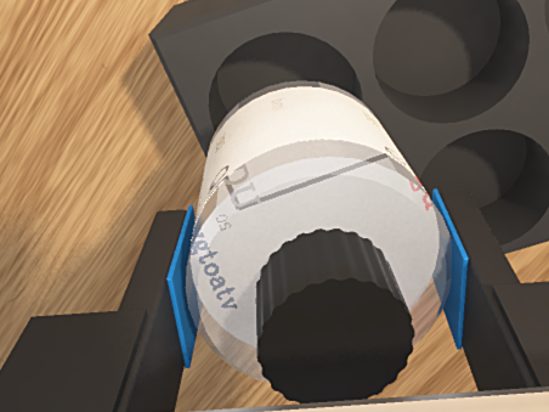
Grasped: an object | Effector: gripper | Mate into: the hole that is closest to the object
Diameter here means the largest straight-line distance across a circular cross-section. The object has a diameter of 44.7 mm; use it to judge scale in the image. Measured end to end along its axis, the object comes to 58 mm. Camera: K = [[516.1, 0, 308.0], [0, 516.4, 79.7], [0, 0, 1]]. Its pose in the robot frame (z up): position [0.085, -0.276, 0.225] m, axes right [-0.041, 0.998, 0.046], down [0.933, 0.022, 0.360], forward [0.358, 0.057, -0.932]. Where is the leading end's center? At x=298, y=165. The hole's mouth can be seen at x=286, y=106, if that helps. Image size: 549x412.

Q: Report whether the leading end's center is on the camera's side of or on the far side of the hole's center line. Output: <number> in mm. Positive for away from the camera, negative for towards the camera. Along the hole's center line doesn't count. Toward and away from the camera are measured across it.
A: 2.3
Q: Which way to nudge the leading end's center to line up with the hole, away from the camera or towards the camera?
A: towards
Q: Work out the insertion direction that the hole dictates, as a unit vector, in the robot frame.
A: [0.00, 0.00, -1.00]
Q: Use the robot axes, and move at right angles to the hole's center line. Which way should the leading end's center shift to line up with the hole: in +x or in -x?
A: -x
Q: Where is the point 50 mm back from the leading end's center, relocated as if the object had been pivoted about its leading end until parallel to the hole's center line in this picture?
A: x=307, y=330
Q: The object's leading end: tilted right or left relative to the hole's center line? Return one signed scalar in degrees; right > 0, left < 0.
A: -4
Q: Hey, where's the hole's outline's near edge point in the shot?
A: x=283, y=32
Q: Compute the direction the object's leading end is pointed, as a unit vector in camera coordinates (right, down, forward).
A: [-0.11, -0.28, 0.95]
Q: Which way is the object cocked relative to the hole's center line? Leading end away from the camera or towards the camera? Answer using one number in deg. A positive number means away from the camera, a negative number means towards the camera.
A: 5
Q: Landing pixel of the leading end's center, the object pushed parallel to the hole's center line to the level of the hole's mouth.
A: x=295, y=113
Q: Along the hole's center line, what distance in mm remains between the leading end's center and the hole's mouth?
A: 30.8 mm
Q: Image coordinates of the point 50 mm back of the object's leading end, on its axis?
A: x=328, y=307
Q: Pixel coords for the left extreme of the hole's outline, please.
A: x=208, y=109
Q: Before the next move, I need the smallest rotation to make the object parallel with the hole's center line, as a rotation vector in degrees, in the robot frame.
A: [4, 5, 0]
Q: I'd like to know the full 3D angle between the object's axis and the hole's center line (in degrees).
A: 6°
